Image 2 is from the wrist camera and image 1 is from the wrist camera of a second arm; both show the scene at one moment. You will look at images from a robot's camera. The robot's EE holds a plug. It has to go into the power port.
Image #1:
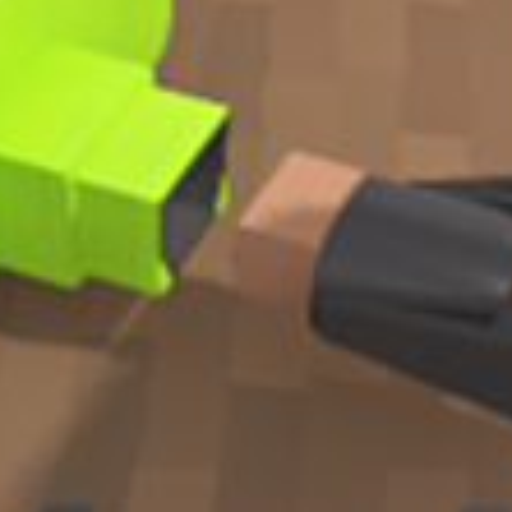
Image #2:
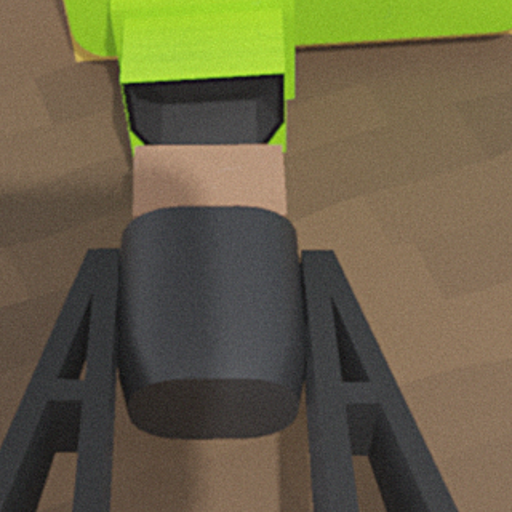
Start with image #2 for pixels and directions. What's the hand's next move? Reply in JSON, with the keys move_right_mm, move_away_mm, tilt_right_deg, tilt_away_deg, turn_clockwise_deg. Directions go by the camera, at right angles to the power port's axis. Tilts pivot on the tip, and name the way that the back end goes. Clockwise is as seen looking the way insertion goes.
{"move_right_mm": -0.1, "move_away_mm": -1.1, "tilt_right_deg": -1, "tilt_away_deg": -2, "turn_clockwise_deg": -5}
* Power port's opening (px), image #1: [194, 202]
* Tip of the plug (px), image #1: [259, 226]
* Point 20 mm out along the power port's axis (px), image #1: [313, 236]
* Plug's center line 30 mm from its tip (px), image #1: [444, 283]
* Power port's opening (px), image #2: [206, 118]
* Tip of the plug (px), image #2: [206, 175]
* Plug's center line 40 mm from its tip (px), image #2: [212, 406]
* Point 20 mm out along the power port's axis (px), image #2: [206, 216]
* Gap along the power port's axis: 11.0 mm
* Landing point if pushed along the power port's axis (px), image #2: [206, 123]
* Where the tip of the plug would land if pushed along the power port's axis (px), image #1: [194, 207]
